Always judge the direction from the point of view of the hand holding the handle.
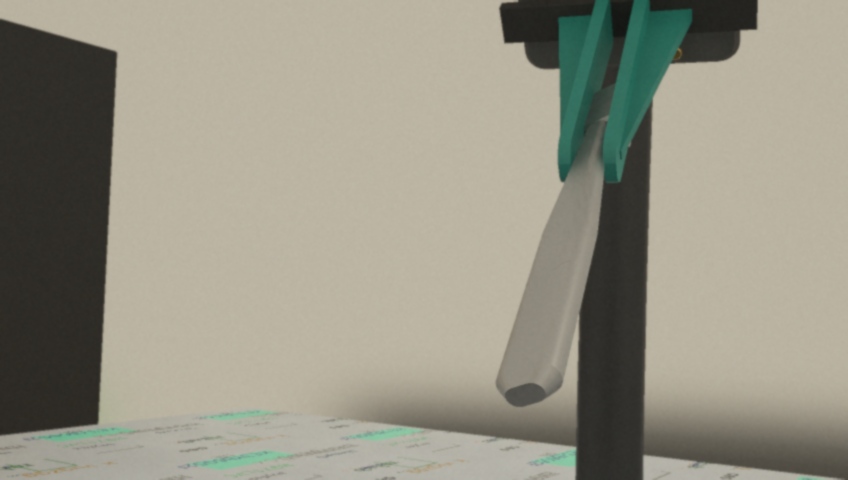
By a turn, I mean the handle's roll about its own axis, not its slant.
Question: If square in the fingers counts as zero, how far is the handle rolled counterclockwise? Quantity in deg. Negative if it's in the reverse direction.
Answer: -24.3

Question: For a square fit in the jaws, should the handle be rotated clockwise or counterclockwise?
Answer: Counterclockwise
